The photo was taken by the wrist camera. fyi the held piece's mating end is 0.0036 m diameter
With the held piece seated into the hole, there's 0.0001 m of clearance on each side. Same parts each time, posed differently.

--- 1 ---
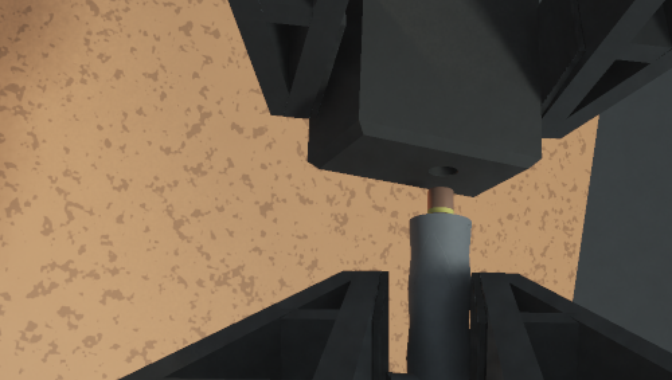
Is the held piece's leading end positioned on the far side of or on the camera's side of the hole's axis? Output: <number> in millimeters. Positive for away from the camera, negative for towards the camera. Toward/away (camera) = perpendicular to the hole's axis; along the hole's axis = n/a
+2.0

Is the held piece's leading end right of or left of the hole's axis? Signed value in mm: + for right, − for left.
-0.3
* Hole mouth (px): [443, 171]
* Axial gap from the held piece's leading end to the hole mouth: 2.1 mm

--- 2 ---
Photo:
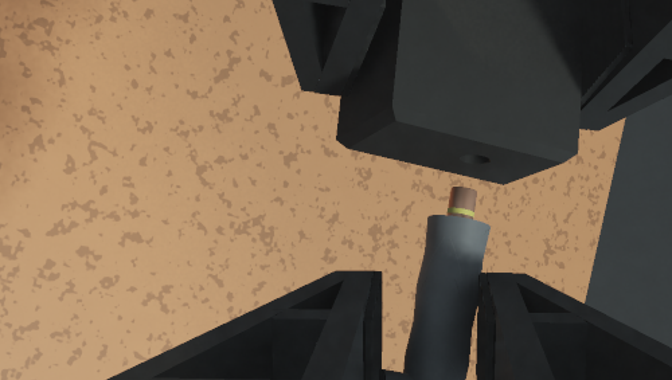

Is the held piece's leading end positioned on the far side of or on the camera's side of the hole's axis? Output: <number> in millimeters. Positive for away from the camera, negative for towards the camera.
+3.8

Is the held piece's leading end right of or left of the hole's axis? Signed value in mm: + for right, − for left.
-1.1
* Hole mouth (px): [475, 159]
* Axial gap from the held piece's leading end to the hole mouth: 3.2 mm

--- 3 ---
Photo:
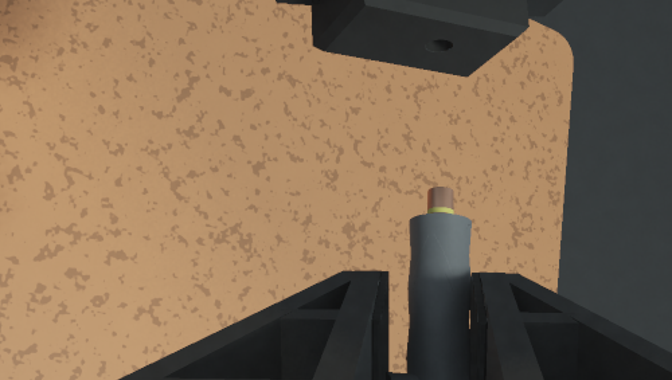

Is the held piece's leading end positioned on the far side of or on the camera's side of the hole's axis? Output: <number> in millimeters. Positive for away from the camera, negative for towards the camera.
-3.3

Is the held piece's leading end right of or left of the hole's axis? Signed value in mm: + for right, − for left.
-1.1
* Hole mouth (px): [439, 46]
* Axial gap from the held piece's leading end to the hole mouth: 23.4 mm

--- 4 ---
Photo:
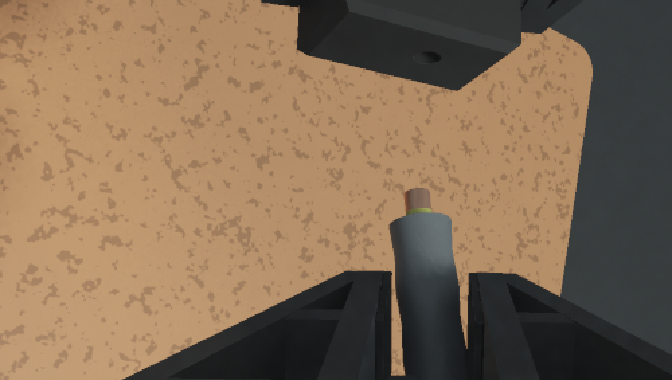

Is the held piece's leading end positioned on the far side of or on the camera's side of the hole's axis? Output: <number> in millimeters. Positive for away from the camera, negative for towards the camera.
+1.5

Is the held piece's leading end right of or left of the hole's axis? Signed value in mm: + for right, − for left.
-1.1
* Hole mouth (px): [427, 58]
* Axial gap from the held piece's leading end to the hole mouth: 19.6 mm

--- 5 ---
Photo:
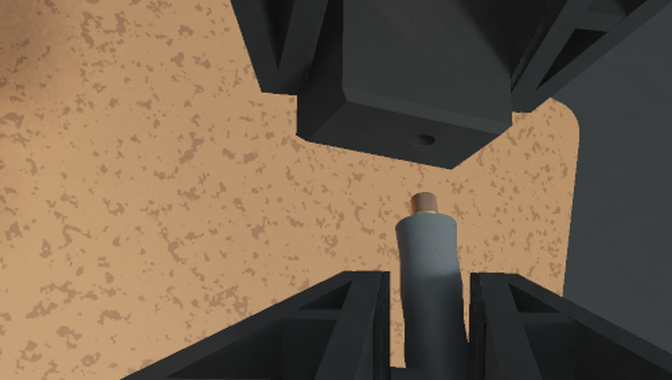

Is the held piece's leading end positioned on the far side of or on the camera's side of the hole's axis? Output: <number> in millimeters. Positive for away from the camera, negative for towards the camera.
-3.5

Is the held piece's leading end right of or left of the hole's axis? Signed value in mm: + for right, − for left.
+0.1
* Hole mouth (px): [421, 140]
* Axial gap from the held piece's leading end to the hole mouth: 10.4 mm

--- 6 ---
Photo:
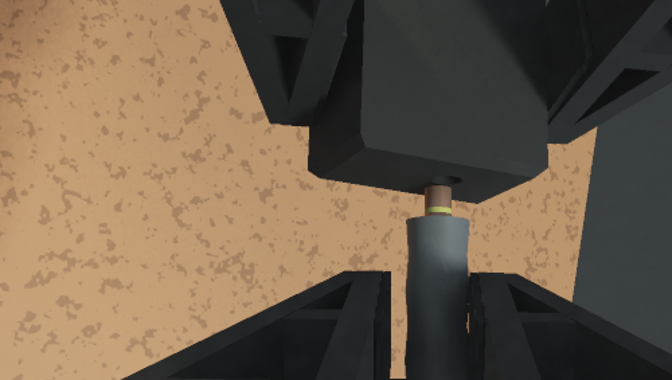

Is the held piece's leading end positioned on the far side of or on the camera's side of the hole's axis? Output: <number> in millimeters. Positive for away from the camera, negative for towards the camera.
+2.3

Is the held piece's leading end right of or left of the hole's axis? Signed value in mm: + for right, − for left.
-1.2
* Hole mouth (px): [446, 180]
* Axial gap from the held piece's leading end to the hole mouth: 0.3 mm

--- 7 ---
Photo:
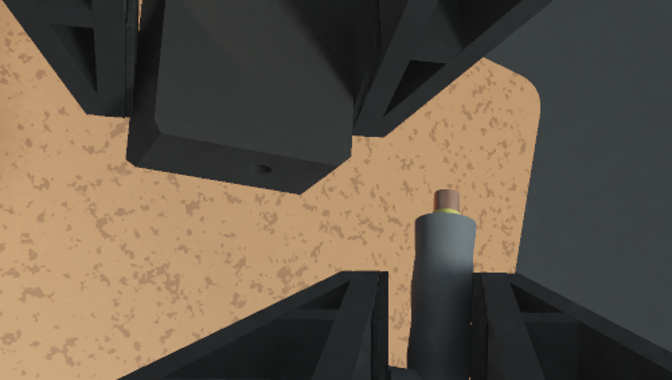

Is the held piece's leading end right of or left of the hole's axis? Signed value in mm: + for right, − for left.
+26.3
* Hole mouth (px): [257, 169]
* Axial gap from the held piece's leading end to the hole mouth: 3.0 mm

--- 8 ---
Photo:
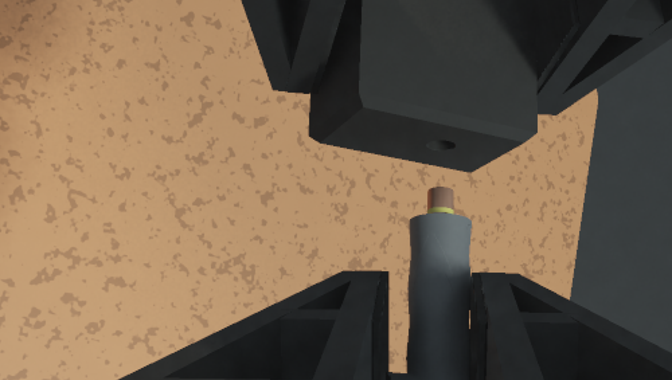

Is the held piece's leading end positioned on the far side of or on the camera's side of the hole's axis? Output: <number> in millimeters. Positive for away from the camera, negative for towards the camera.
0.0

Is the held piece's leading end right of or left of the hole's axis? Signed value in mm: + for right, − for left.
0.0
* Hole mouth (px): [441, 145]
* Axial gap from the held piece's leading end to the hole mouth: 6.6 mm
